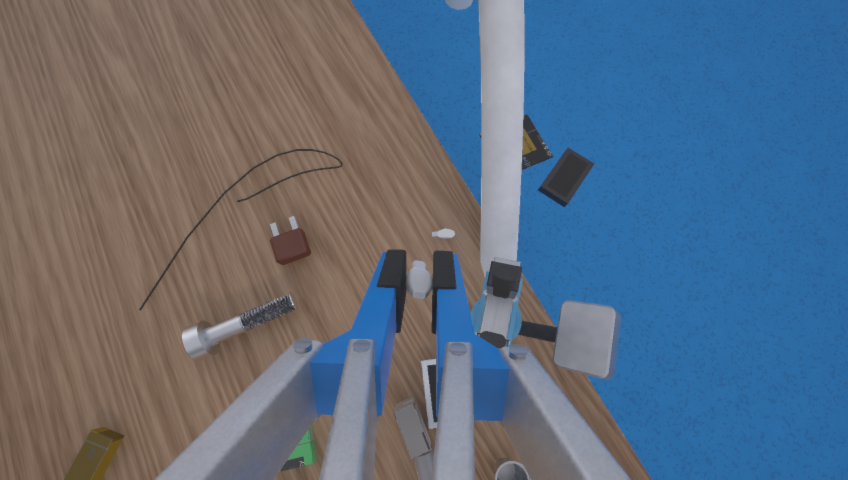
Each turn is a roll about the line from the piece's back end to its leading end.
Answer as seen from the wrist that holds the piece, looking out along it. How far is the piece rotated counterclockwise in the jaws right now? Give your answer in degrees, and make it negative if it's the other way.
-11
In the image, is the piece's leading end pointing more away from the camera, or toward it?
away
